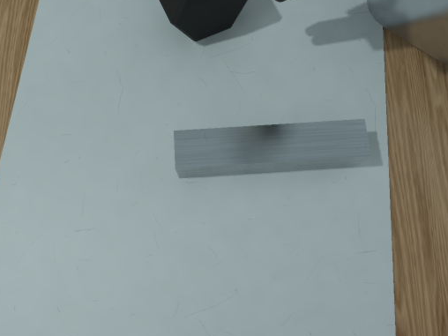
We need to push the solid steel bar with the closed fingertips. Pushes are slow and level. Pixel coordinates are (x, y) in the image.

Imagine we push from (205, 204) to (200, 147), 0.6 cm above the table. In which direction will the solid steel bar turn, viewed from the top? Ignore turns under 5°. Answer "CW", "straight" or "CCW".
CW
